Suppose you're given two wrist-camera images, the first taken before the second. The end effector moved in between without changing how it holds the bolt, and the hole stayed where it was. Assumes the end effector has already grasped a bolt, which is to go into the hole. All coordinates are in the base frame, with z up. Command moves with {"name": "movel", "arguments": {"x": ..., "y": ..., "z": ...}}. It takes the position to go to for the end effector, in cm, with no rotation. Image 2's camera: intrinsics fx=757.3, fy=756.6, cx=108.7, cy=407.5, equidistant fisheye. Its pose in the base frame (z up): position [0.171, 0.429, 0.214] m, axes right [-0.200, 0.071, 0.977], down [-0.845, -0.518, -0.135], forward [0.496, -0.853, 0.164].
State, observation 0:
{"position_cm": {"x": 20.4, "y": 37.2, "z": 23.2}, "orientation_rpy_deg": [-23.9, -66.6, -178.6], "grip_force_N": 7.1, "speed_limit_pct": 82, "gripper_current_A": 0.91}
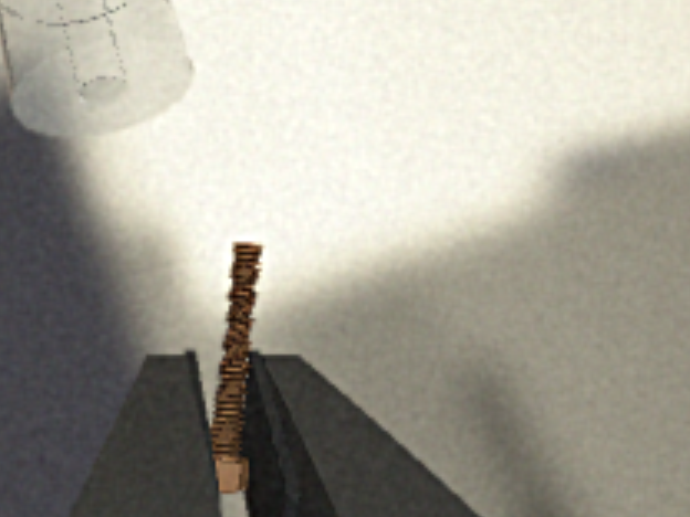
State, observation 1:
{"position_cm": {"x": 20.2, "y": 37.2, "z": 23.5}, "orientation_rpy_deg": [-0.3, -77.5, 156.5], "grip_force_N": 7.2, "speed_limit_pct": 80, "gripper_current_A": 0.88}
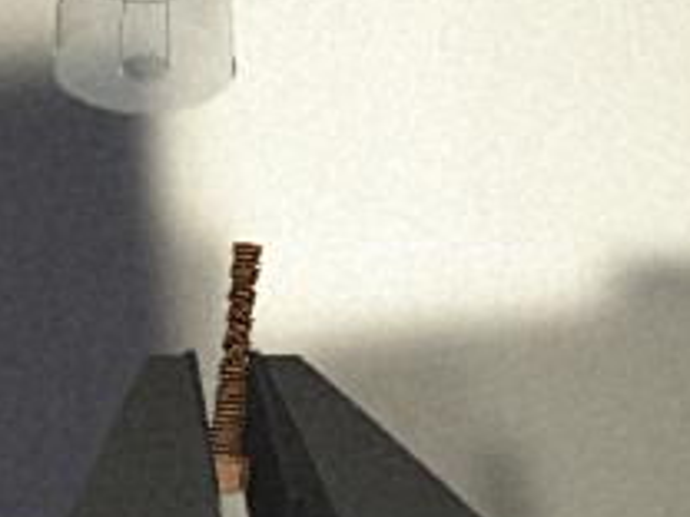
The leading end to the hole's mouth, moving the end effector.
{"name": "movel", "arguments": {"x": 22.0, "y": 37.8, "z": 22.9}}
